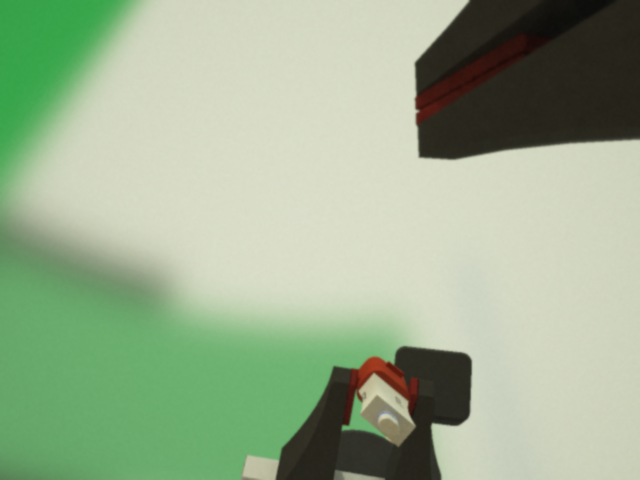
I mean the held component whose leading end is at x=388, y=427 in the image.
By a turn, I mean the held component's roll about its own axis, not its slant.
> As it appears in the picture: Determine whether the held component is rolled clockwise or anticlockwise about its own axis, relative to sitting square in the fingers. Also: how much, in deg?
Clockwise, 32°
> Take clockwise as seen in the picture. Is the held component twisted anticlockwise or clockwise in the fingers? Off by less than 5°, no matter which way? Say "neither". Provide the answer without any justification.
Clockwise
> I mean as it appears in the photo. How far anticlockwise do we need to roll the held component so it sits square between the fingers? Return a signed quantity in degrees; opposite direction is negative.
32
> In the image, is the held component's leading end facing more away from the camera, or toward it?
Toward
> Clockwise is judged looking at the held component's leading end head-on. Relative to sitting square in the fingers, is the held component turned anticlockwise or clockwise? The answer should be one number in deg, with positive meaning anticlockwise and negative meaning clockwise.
-32
